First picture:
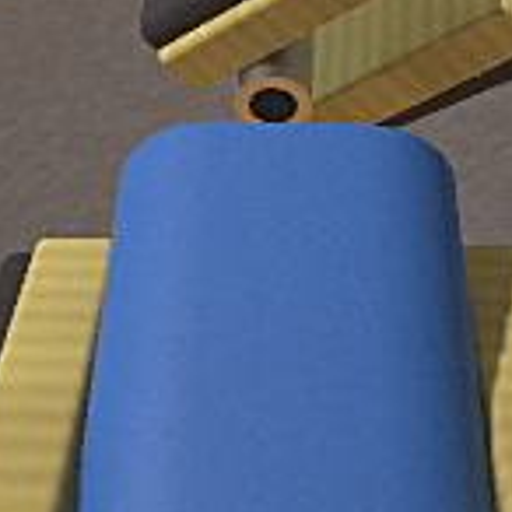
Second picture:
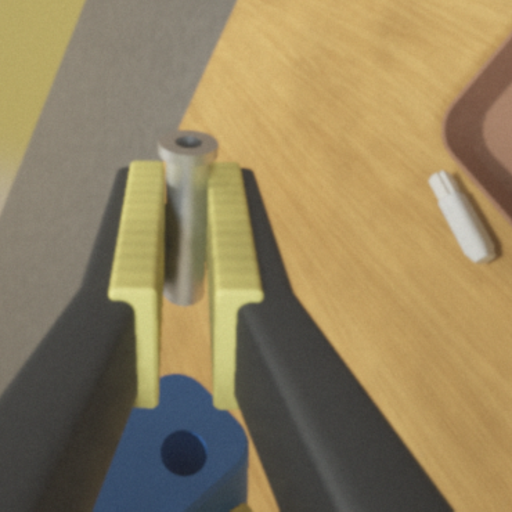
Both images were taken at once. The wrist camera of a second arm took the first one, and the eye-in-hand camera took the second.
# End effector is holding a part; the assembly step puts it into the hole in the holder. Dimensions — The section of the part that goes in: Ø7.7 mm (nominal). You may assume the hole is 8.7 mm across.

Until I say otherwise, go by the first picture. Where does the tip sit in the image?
(273, 105)

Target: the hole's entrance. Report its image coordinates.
(335, 318)

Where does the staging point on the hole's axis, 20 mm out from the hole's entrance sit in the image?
(331, 132)

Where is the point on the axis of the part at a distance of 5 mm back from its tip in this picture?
(274, 71)

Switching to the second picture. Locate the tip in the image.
(183, 291)

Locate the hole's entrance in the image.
(183, 452)

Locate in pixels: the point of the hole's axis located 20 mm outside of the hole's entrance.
(183, 360)

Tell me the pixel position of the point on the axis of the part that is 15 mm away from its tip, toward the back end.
(186, 218)

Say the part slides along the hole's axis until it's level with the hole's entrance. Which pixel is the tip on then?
(184, 415)

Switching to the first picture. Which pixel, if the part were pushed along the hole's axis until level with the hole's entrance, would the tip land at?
(266, 353)

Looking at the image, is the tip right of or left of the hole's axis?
left

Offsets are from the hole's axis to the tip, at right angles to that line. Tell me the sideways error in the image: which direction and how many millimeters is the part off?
Left, 5.5 mm

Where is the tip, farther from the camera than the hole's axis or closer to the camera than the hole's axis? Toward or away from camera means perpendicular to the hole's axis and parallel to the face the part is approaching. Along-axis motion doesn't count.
farther

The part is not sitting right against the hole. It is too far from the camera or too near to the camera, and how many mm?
Too far from the camera, by 4.8 mm.
